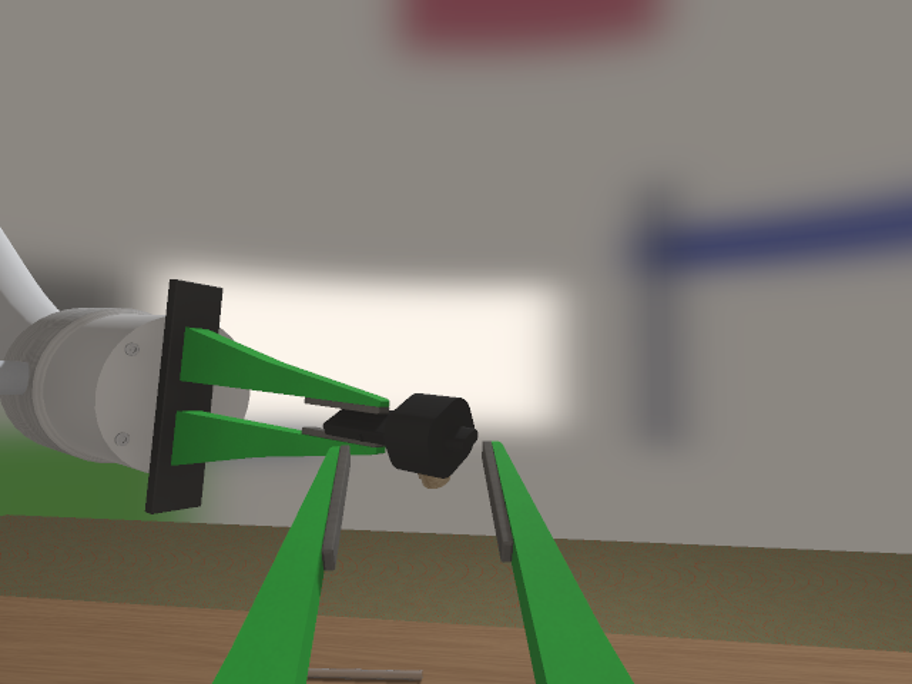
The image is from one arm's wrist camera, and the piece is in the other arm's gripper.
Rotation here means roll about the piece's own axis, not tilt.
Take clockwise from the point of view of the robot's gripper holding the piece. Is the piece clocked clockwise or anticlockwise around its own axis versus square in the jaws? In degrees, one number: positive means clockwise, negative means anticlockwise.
31
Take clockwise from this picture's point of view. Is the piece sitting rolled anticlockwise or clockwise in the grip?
anticlockwise
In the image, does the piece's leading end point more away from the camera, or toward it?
toward
